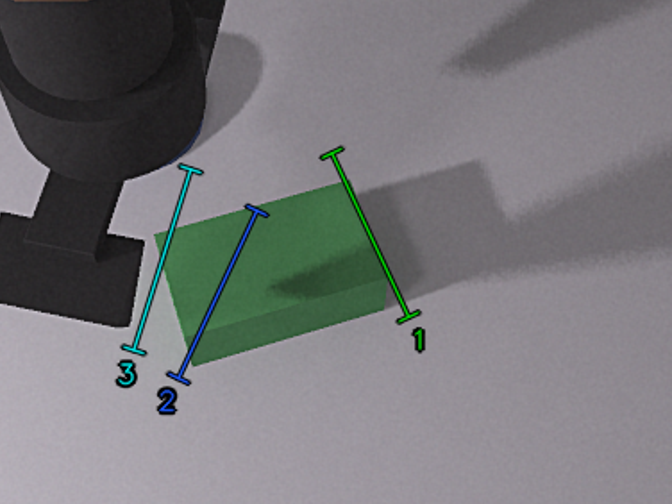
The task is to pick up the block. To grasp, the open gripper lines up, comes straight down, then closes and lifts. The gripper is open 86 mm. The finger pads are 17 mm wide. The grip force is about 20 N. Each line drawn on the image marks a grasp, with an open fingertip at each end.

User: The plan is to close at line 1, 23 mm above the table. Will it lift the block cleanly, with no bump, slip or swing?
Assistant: Yes.
